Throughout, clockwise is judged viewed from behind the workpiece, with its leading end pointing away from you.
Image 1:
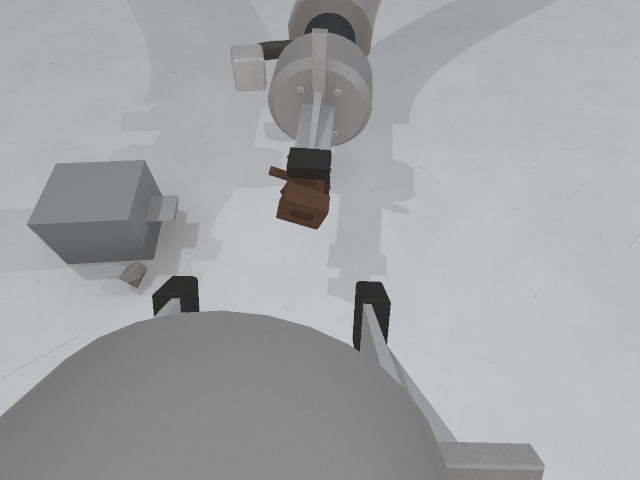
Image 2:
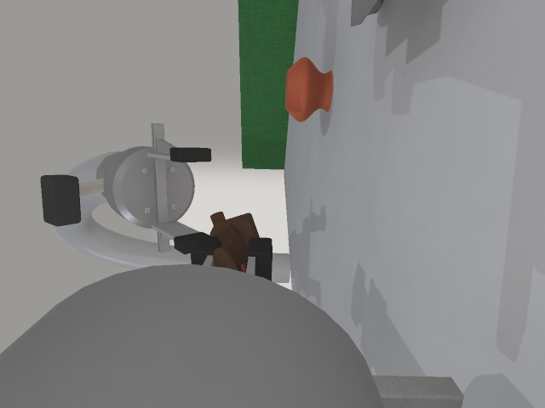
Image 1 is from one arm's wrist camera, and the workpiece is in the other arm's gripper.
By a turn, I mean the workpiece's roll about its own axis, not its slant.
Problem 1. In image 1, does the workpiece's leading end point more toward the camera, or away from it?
toward
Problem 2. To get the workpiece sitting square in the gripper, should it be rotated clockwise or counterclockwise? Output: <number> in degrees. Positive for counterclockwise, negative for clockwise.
-19
